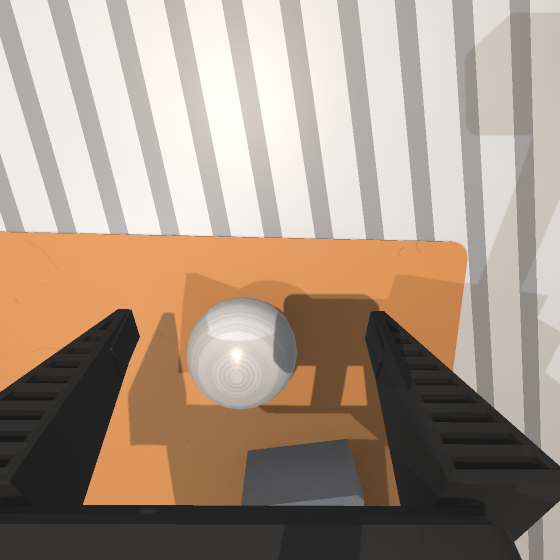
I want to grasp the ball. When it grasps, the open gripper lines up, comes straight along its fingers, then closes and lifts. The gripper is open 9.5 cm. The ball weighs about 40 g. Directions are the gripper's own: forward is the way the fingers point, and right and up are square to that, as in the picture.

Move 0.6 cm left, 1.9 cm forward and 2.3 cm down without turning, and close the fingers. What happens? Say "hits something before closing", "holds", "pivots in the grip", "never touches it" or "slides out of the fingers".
holds

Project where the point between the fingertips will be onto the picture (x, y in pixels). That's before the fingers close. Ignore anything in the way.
(244, 331)

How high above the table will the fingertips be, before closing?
1.4 cm

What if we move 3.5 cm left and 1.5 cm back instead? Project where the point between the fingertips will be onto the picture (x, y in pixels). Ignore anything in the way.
(156, 351)

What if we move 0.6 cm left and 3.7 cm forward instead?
(243, 271)
